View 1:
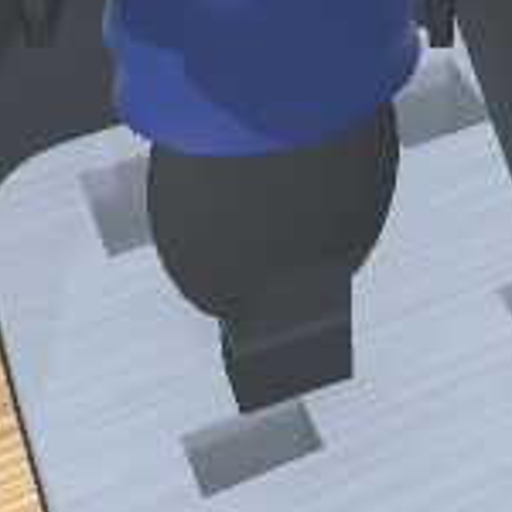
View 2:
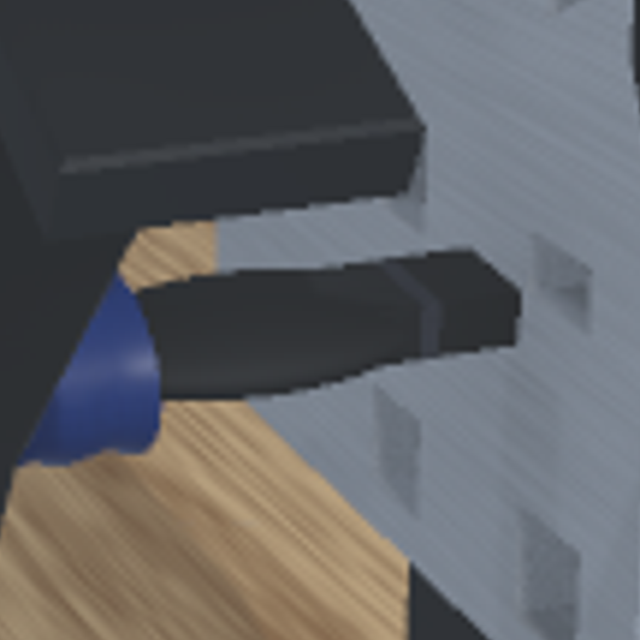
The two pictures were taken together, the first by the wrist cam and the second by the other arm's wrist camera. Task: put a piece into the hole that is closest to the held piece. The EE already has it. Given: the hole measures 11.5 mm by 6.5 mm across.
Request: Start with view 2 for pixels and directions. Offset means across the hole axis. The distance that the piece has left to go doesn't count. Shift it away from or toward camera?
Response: Toward
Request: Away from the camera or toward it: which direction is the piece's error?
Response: Away from the camera.
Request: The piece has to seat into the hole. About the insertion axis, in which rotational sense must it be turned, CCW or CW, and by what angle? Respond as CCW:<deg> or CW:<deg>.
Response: CCW:4
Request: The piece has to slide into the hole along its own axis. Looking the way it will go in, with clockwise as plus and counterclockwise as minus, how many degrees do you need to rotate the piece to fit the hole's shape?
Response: -4°
